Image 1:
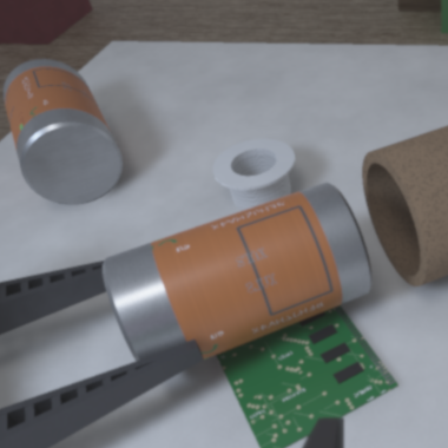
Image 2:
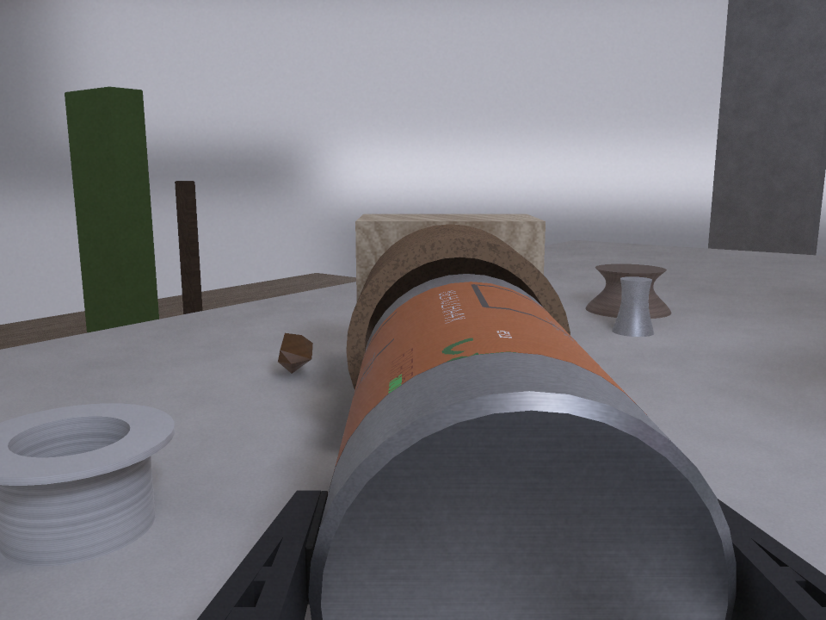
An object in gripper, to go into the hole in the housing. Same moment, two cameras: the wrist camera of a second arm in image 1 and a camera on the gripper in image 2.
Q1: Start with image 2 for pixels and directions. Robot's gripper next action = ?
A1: It's lined up and straight, so push it straight in.
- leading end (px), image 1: [348, 237]
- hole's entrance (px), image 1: [391, 220]
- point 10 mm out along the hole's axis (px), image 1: [374, 226]
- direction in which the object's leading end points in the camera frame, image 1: [0.90, -0.35, 0.24]
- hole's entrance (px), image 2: [458, 350]
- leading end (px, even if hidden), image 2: [464, 374]
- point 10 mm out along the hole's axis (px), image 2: [460, 358]
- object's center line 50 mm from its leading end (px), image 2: [480, 436]
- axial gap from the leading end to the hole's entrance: 25 mm
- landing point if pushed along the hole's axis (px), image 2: [459, 352]
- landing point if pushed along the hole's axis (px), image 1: [392, 221]
